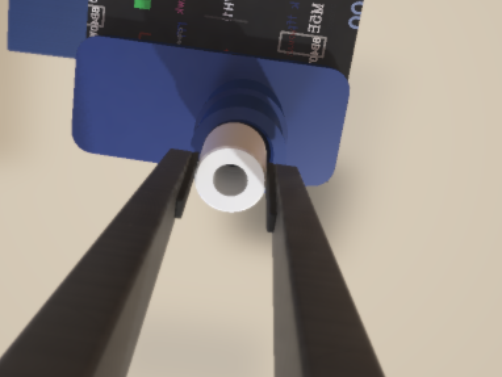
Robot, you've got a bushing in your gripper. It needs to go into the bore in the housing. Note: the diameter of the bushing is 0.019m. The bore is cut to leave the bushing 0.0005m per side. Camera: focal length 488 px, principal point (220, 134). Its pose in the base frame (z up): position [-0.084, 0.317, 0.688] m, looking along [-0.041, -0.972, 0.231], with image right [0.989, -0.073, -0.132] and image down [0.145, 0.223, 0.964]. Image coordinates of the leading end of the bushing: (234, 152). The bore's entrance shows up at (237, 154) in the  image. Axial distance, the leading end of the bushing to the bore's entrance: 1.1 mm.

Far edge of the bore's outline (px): (232, 185)
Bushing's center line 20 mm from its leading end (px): (230, 179)
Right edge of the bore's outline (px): (270, 159)
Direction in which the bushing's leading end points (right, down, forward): [0.08, -0.32, 0.94]
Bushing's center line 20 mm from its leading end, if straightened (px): (230, 172)
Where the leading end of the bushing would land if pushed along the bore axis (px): (234, 151)

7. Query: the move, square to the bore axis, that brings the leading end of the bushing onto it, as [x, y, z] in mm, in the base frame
[1.1, 0.0, 0.7]

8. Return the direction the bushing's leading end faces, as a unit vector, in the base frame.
[-0.01, -1.00, -0.10]

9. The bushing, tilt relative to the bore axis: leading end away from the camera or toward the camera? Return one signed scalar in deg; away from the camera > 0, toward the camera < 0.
-6

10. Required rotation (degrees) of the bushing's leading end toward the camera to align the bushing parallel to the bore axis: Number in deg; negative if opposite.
-6
